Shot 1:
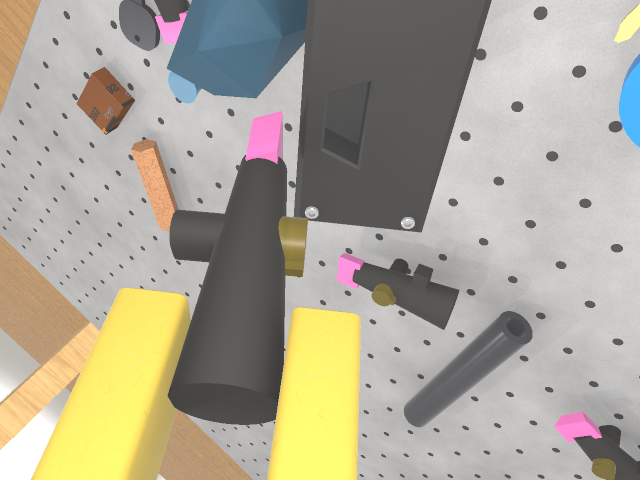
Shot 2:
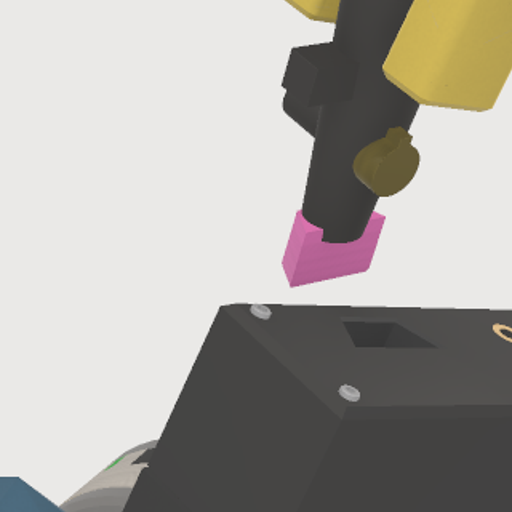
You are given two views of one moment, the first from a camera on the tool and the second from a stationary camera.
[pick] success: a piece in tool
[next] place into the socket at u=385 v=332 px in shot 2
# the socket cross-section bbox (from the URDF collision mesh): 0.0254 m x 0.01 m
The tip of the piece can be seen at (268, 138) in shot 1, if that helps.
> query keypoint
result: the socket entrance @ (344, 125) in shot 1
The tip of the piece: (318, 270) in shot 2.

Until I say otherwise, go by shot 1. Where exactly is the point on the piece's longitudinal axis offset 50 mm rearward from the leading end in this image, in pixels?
(241, 312)
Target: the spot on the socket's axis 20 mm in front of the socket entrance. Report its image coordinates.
(341, 172)
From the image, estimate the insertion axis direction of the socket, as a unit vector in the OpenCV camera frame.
[0.07, -0.70, 0.71]
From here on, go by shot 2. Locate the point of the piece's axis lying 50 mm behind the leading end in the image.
(383, 60)
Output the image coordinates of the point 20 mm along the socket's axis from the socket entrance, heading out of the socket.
(426, 249)
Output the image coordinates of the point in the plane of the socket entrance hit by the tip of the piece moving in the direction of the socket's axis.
(312, 281)
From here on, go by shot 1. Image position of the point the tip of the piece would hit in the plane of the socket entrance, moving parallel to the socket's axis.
(270, 132)
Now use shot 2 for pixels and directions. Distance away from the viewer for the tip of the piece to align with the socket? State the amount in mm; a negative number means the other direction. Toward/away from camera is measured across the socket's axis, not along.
-8.5
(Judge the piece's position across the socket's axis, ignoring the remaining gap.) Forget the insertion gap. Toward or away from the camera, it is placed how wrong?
Too far away from the camera
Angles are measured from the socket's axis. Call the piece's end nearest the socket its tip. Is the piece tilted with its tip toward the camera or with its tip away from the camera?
It's tilted 10° with its tip away from the camera.
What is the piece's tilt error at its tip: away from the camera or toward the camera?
The tip is off by 10° away from the camera.
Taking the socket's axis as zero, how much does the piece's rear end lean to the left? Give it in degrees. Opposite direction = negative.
7
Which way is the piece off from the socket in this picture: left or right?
left
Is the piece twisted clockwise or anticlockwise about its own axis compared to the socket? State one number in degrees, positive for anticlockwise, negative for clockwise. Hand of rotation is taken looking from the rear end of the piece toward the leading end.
1
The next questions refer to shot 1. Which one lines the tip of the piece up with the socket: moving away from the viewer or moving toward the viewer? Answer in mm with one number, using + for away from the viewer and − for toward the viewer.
-5.9
